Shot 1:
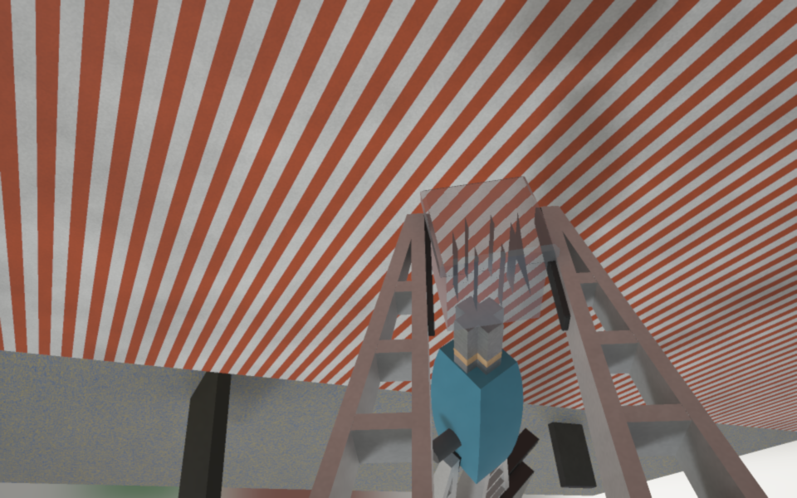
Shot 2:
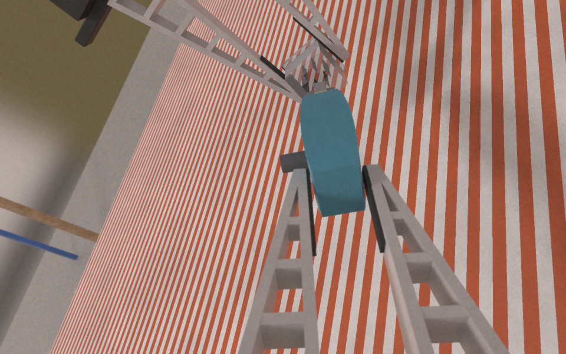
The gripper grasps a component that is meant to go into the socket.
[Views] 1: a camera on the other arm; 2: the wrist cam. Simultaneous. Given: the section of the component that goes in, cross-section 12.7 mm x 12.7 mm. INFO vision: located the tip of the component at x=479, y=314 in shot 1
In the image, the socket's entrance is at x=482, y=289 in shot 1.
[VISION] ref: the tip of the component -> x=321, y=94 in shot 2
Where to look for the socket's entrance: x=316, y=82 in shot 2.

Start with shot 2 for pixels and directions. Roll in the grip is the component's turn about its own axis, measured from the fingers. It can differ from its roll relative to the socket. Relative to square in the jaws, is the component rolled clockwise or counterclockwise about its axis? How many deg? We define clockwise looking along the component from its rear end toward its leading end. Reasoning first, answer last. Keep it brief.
Across its leading end, its midline runs from x=308, y=97 to x=334, y=92
Square in the fingers, that would run from x=307, y=95 to x=334, y=93
So it's rolled about 8° counterclockwise
Answer: Counterclockwise, 8°
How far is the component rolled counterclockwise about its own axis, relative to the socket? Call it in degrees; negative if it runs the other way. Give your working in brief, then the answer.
Across its leading end, its midline runs from x=308, y=97 to x=334, y=92
Matched to the socket, that would run from x=310, y=103 to x=331, y=86
So it's rolled about 29° clockwise
Answer: -29
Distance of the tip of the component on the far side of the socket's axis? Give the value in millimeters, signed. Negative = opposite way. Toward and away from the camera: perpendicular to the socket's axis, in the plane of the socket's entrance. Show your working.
Shot 2: leading end at x=321, y=94, socket at x=316, y=82
Shot 1: leading end at x=479, y=314, socket at x=482, y=289
Let g be the gap along the axis, d the offset away from shot 2's camera, and s the offset to the right in shot 2
s ≈ 0.9 mm
In shot 2 it looks 5.8 mm out along the axis: 0.35 g + 0.94 d - 0.01 s = 5.8
In shot 1 it looks 6.3 mm out along the axis: 0.66 g - 0.53 d - 0.53 s = 6.3
Solving: g = 11.7 mm, d = 1.8 mm
Answer: 1.8
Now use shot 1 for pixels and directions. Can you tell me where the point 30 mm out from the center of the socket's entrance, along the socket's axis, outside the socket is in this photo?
x=479, y=361
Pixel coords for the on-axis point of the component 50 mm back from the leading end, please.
x=475, y=413
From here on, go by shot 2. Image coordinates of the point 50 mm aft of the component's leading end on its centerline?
x=331, y=147
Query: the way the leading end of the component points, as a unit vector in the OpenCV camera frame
[0.01, -0.55, 0.84]
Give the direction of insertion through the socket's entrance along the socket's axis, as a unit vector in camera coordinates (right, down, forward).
[0.01, -0.55, 0.84]
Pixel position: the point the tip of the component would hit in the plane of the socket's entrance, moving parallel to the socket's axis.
x=319, y=85
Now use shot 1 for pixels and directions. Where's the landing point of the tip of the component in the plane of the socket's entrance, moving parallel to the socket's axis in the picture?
x=480, y=283
